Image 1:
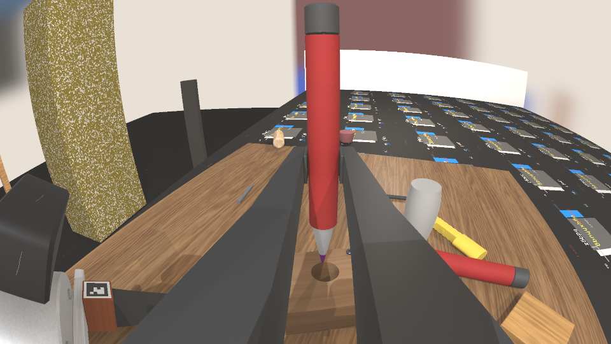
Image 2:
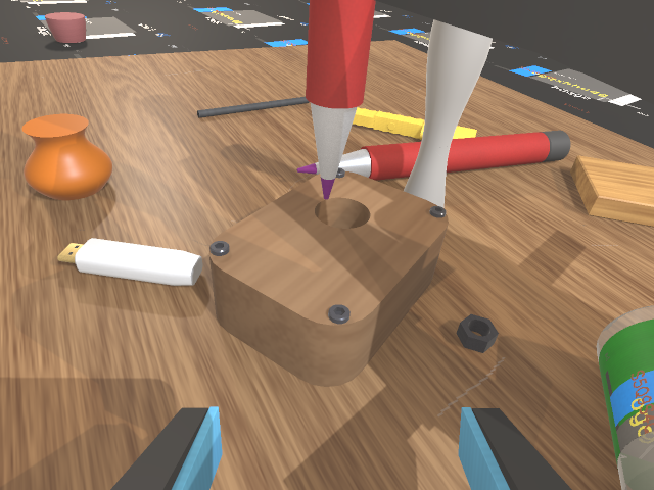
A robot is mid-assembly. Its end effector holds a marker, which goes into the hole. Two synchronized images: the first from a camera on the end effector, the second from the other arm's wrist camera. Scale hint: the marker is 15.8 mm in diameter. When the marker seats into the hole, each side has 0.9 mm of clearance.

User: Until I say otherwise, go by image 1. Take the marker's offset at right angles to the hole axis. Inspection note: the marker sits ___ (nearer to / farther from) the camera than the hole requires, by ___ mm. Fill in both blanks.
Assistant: Farther from, 6 mm
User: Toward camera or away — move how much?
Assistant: 6 mm toward the camera.
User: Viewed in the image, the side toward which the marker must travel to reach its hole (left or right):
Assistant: Right
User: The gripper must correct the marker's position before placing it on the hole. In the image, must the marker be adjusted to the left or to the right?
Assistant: To the right
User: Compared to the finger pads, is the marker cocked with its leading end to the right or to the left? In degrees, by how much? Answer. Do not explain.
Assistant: 0°
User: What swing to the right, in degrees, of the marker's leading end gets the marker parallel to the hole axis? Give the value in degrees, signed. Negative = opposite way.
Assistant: 0
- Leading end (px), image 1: [322, 261]
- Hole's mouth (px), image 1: [325, 271]
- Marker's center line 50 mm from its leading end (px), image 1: [323, 193]
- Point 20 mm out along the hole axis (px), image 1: [325, 247]
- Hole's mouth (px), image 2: [342, 212]
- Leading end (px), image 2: [326, 198]
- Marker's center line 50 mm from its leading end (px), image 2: [340, 25]
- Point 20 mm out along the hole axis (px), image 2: [348, 154]
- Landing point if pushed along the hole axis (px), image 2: [325, 206]
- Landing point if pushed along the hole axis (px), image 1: [322, 265]
